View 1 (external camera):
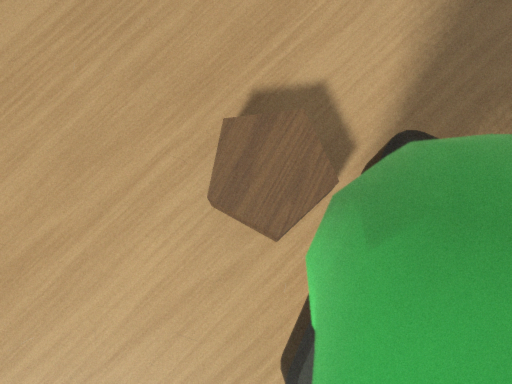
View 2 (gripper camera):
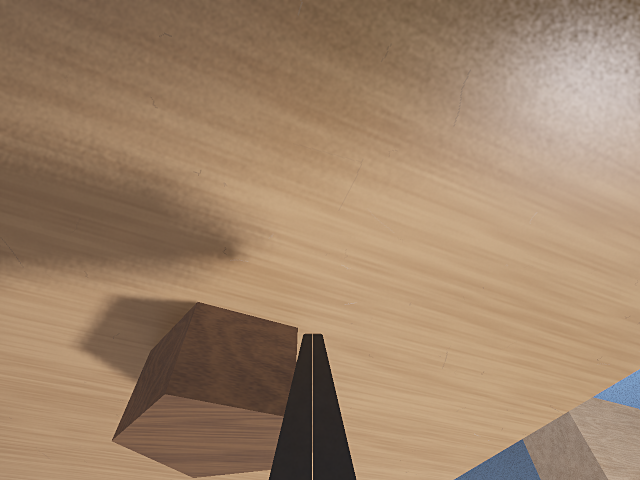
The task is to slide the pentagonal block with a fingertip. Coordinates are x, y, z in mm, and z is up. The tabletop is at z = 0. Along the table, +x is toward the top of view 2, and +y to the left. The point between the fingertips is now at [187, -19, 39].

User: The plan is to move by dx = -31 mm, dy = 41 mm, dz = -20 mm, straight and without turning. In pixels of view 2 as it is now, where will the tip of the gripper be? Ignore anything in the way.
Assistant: [217, 346]

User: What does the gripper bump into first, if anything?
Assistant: The pentagonal block

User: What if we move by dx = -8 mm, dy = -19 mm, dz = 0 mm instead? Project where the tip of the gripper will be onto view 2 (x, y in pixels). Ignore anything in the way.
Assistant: [370, 353]

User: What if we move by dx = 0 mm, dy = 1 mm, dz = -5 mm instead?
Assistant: [310, 328]

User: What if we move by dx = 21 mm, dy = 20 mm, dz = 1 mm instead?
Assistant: [240, 298]

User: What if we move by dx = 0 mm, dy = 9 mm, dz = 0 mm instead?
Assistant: [284, 340]

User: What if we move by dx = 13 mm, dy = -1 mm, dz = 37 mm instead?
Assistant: [316, 447]

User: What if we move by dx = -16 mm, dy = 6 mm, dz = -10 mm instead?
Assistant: [297, 343]

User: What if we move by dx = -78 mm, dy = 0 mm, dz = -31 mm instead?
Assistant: [314, 381]
